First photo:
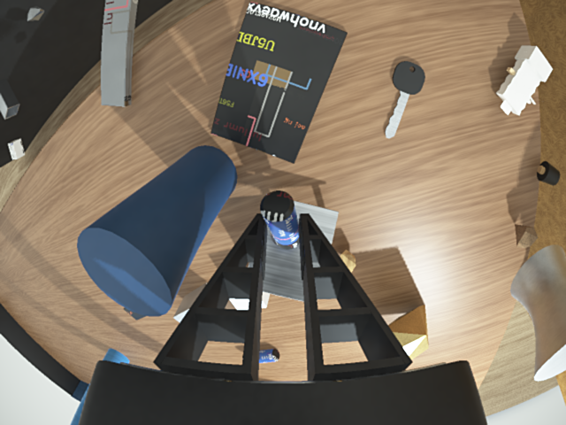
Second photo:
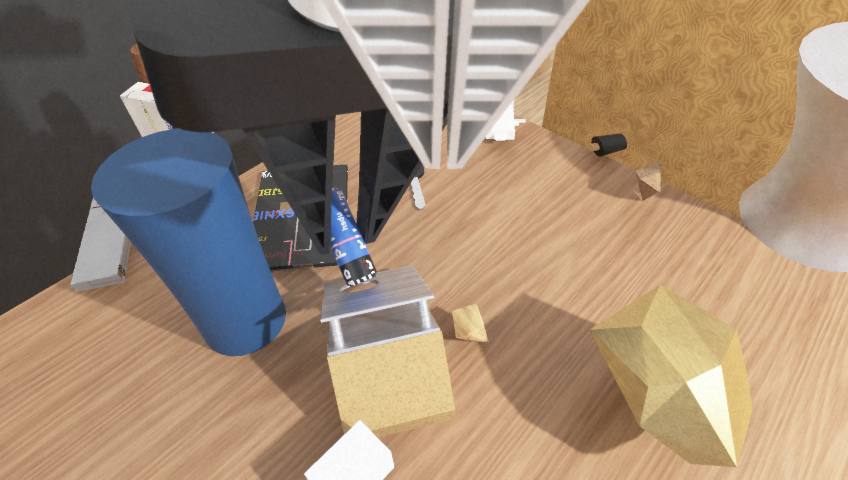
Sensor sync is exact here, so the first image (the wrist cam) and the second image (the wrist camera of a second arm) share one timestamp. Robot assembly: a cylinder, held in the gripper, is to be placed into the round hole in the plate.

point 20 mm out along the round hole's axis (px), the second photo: [351, 251]
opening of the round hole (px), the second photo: [358, 285]
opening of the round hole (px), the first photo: [285, 232]

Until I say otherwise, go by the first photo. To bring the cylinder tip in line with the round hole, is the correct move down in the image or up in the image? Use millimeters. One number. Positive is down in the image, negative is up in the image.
-4

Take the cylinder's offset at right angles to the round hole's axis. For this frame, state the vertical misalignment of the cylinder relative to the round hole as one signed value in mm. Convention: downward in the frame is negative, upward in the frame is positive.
-4 mm
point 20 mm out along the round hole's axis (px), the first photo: [285, 231]
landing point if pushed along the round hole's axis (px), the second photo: [364, 286]
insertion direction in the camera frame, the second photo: [0.17, 0.97, 0.19]

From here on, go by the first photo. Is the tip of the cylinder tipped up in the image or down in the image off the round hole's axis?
down
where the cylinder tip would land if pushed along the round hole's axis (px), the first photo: [288, 237]
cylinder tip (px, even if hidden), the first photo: [288, 237]
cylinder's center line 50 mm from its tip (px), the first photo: [277, 206]
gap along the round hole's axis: 3 mm
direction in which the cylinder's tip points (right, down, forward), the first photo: [0.13, 0.41, 0.90]
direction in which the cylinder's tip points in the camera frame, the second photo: [0.40, 0.91, -0.07]
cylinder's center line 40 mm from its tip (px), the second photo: [334, 215]
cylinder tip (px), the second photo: [363, 281]

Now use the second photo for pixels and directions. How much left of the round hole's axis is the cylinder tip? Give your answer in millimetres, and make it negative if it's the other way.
-3

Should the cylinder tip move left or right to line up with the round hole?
left
